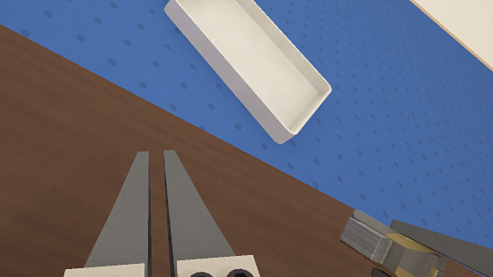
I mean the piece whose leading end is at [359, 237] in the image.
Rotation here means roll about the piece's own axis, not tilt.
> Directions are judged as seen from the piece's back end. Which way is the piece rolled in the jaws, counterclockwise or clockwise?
Counterclockwise
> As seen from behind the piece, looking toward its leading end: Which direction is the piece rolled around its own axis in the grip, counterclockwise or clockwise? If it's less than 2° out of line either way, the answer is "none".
Counterclockwise
